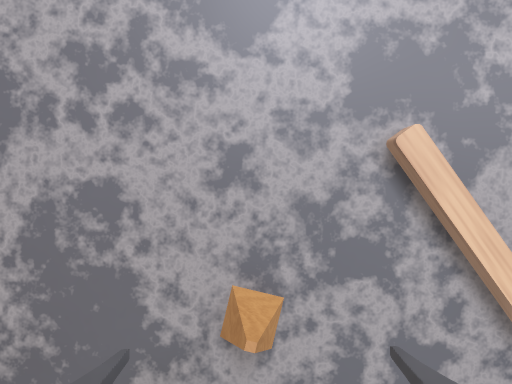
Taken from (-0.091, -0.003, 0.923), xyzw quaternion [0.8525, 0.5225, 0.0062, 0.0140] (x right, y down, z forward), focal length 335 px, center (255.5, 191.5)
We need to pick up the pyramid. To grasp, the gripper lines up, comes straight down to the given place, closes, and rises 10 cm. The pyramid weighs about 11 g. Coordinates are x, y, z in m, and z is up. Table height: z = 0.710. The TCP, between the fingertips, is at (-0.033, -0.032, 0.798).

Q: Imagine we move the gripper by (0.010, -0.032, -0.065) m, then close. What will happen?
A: It's held firmly, and lifts cleanly.

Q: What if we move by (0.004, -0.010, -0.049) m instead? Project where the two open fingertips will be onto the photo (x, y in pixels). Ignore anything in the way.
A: (151, 321) and (339, 319)

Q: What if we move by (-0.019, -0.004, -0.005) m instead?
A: (104, 309) and (355, 306)
